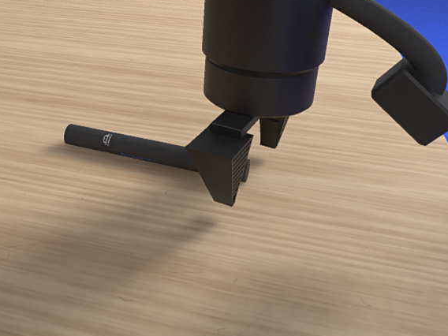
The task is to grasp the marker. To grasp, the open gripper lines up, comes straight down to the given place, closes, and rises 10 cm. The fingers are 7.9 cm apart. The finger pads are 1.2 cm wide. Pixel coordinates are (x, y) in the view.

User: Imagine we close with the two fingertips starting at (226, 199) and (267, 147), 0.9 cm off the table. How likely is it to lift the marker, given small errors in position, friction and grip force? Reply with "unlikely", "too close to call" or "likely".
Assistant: too close to call
